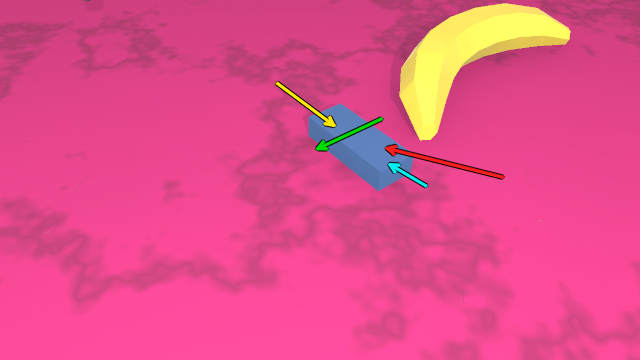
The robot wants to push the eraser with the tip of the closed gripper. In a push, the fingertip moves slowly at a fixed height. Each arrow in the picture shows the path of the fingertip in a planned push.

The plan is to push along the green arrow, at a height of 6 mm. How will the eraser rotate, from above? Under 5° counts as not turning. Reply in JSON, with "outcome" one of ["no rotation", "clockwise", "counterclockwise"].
{"outcome": "counterclockwise"}

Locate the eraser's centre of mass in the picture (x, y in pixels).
(358, 144)
